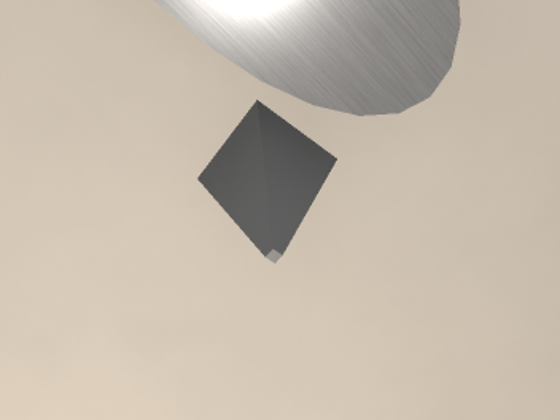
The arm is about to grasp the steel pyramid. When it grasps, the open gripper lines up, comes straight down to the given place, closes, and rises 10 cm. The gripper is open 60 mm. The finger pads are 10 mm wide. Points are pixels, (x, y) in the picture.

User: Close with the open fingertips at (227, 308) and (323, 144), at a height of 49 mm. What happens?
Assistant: It's held firmly, and lifts cleanly.
